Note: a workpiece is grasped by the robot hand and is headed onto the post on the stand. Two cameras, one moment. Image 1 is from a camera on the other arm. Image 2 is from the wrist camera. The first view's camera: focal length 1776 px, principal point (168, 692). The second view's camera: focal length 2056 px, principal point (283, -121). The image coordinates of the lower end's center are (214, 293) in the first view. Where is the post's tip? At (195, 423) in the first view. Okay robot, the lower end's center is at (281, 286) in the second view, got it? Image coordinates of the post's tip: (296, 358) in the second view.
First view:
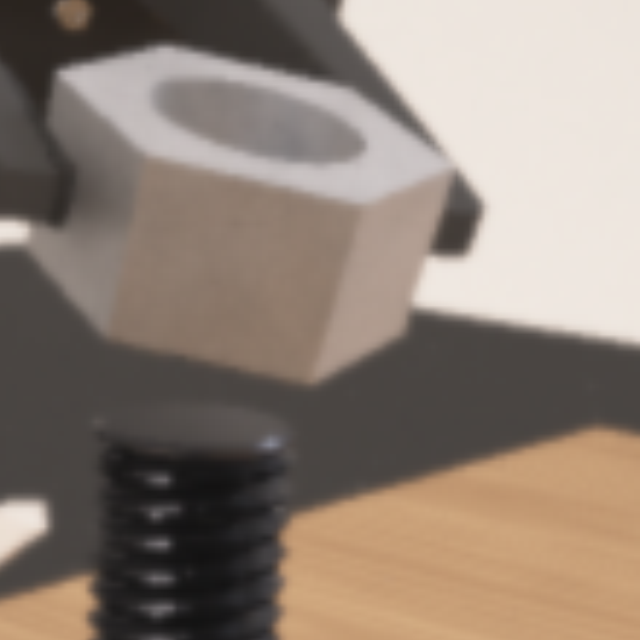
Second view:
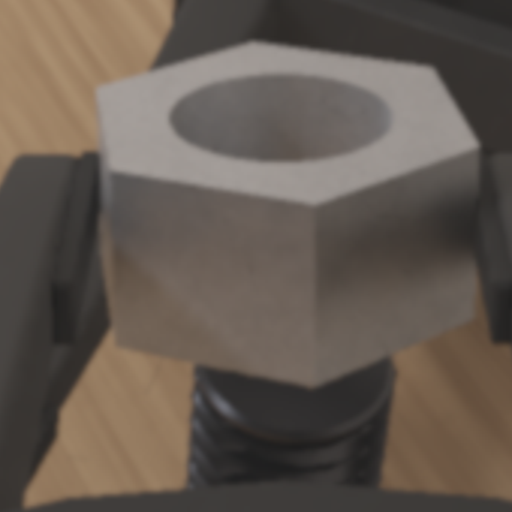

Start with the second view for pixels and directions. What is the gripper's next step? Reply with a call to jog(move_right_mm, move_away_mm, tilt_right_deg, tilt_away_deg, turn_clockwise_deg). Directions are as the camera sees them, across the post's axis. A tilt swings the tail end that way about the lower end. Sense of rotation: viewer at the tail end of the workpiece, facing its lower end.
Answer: jog(2.1, 2.6, 5, -17, 0)
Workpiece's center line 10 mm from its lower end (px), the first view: (239, 193)
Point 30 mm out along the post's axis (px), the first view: (212, 94)
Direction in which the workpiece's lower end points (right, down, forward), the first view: [-0.21, 0.79, 0.57]
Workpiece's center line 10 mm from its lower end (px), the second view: (281, 187)
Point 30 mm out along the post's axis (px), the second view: (321, 119)
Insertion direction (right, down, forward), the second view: [-0.07, 0.83, 0.55]
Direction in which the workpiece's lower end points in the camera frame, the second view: [0.00, 0.96, 0.28]
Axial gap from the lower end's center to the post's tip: 11.9 mm
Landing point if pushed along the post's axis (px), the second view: (272, 376)
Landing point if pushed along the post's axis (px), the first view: (207, 416)
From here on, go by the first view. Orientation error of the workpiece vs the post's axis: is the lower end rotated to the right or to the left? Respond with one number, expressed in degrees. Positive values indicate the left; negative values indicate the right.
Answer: 10.0
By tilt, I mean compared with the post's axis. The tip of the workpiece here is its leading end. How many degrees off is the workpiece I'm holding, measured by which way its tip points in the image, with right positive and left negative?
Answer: -10.0°
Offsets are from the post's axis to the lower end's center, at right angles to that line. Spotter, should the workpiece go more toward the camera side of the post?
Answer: Yes
